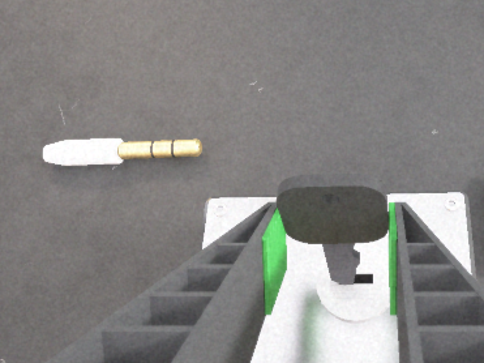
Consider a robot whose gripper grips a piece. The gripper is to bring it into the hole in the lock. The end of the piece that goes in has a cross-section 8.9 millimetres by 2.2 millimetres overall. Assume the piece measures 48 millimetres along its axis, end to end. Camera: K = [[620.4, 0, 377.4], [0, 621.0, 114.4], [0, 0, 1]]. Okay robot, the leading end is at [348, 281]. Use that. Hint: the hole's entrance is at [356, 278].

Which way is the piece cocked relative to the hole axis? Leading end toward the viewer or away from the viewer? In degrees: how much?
Toward, 10°
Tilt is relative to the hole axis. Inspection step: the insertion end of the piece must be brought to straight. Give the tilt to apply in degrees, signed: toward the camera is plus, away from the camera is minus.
-10°
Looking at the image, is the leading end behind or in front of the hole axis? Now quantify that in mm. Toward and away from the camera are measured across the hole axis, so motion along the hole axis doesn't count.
In front, 1 mm
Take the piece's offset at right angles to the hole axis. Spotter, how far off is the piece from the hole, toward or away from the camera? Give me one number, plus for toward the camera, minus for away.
+1 mm
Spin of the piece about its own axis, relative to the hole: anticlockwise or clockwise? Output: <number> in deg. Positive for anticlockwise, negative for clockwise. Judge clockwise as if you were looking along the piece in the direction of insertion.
-1
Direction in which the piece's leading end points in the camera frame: [0.06, 0.65, 0.75]
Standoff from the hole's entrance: 2 mm
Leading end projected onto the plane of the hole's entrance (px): [348, 282]
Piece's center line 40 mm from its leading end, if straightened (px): [337, 227]
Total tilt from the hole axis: 10°
